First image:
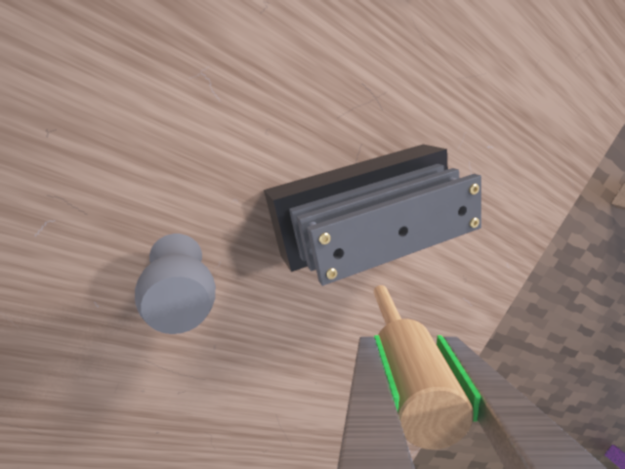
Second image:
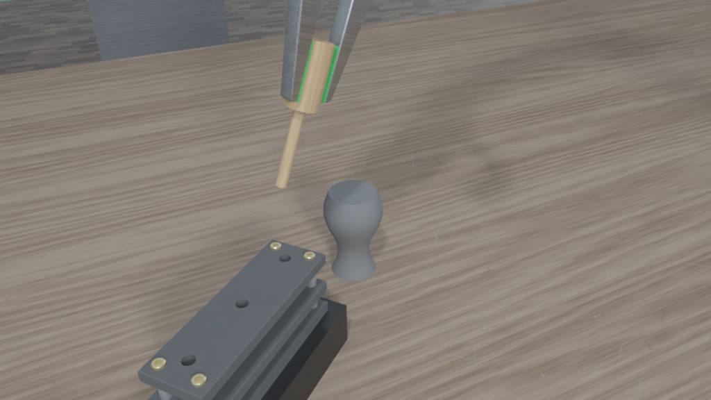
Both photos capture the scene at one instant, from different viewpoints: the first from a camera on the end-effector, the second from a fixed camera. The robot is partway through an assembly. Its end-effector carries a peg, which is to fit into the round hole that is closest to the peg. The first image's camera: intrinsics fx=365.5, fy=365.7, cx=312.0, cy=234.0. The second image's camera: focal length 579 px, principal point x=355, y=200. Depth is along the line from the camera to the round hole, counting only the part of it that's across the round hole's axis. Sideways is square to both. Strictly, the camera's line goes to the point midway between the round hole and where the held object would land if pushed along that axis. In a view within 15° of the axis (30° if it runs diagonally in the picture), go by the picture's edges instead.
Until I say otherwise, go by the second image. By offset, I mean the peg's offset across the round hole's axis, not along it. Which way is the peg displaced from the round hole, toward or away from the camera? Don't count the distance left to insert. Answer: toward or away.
toward
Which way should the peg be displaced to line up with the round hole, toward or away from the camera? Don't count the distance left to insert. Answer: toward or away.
away
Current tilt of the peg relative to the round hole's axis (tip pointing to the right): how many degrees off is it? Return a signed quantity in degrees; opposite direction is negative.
-18
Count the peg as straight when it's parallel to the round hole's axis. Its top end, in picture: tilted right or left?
right
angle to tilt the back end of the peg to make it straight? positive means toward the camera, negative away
+9°
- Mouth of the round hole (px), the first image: x=338, y=253
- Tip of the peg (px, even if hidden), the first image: x=379, y=290
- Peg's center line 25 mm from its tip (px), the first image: x=394, y=324
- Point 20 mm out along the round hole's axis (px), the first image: x=357, y=272
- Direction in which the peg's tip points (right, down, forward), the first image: [0.00, -0.26, 0.97]
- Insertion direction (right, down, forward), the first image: [-0.33, -0.34, 0.88]
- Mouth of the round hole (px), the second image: x=284, y=258
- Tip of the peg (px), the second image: x=280, y=187
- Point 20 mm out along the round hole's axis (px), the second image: x=281, y=222
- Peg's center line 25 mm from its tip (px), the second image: x=293, y=132
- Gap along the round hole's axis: 39.0 mm
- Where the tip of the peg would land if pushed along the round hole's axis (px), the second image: x=287, y=259
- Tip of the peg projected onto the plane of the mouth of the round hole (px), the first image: x=338, y=251
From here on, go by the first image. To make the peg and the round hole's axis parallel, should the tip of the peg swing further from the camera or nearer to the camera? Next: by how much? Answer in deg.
18° nearer
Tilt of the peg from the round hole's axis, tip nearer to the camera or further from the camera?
Further
